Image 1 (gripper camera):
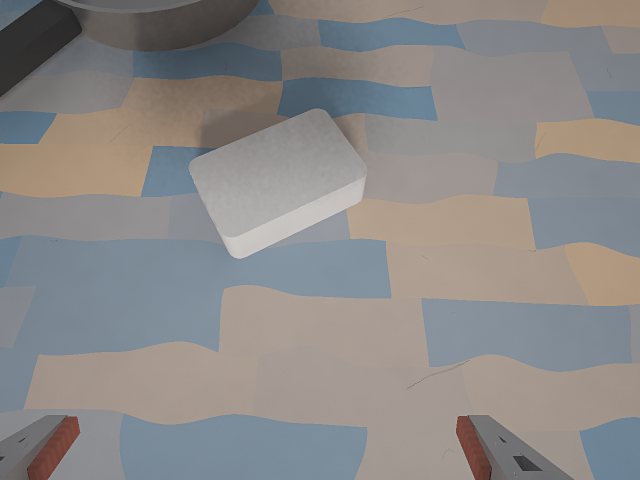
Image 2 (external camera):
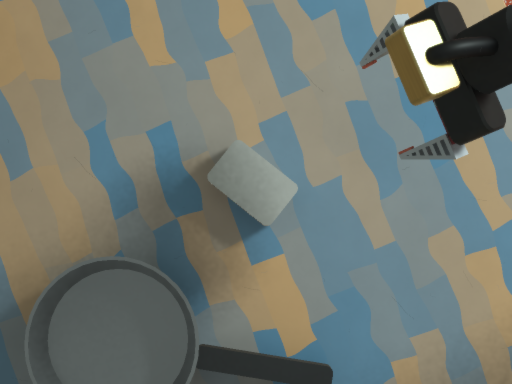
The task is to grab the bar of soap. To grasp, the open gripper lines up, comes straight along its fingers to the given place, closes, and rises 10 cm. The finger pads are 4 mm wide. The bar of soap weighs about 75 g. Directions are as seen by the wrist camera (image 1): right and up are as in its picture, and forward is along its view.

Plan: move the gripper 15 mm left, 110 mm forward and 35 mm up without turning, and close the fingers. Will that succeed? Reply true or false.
false

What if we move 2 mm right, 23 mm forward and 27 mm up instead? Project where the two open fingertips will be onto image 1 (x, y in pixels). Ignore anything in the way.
[133, 283] and [436, 284]

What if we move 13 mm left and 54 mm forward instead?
[127, 356] and [367, 356]

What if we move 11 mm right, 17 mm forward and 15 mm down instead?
[162, 457] and [480, 457]

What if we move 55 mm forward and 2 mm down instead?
[168, 363] and [406, 363]

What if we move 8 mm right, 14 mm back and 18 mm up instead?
[83, 356] and [526, 357]

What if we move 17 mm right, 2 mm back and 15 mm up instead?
[157, 356] and [541, 356]

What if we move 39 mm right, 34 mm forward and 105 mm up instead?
[280, 4] and [557, 6]

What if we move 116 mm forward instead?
[212, 322] and [381, 322]
